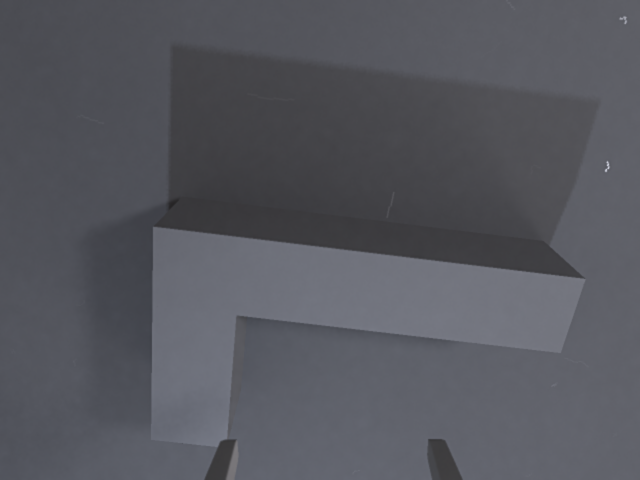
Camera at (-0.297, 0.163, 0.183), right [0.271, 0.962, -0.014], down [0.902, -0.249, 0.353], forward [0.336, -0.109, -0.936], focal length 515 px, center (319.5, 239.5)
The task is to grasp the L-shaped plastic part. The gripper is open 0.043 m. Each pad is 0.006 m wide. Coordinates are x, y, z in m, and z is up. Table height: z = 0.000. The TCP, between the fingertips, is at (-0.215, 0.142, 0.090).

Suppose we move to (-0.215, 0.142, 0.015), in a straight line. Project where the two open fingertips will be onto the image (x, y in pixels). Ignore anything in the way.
(271, 297) and (390, 296)

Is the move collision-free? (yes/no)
no

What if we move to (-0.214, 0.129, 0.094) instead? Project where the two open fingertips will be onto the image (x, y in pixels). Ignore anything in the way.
(181, 475) and (374, 475)

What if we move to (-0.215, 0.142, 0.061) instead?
(254, 371) and (408, 370)

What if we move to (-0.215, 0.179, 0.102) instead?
(405, 454) and (625, 453)
